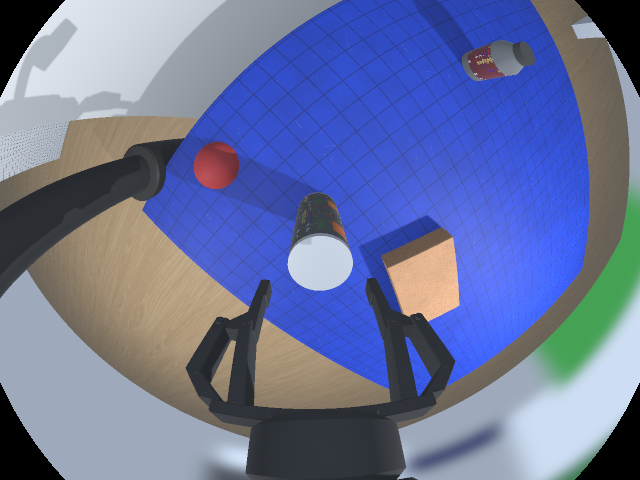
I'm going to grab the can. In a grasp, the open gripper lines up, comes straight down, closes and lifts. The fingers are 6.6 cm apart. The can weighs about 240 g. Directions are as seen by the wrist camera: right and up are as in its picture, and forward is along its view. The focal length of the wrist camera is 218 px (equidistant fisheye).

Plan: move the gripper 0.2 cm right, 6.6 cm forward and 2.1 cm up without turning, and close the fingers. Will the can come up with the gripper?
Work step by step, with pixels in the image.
Open fingertips: (287, 250) and (354, 249)
Their height above the table: 9.6 cm
Way in: clear.
The fingers overlap it by 3.8 cm from their tips.
Width at the pads: 5.2 cm
Once gripped, the pads press on it about 5° from head-on.
Weight: about 240 g
Center of mass: (318, 231), 0.7 cm horizontally from the middle of where it's gripped
The pads can hold that.
Answer: Yes.
